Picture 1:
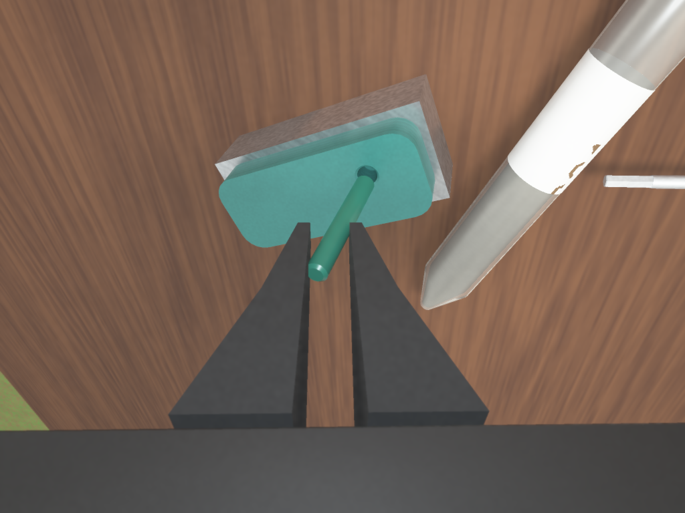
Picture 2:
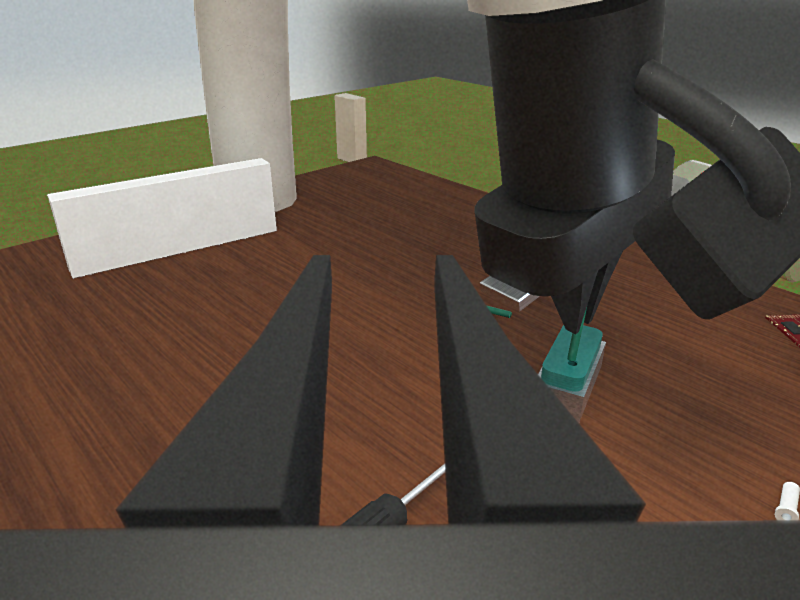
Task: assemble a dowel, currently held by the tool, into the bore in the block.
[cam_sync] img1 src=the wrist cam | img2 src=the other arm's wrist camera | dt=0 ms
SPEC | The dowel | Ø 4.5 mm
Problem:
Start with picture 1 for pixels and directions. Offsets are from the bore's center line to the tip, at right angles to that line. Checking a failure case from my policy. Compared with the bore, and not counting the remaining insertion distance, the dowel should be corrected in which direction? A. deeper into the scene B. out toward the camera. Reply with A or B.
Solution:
B
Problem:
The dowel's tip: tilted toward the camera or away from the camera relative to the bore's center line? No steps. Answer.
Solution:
toward
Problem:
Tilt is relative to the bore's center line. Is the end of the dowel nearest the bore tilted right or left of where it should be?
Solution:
right
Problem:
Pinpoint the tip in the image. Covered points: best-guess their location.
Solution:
(365, 182)
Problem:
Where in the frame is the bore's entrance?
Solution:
(366, 176)
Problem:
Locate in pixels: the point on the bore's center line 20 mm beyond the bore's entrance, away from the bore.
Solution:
(348, 227)
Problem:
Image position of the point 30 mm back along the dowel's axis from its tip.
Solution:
(319, 267)
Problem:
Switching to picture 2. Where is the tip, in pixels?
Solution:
(571, 359)
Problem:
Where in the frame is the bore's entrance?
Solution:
(572, 362)
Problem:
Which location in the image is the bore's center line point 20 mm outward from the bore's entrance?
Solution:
(578, 330)
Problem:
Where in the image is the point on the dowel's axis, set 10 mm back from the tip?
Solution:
(574, 343)
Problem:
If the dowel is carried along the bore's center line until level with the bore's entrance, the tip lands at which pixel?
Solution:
(571, 361)
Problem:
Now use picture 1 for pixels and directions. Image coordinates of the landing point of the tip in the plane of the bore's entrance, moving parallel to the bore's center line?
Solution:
(366, 180)
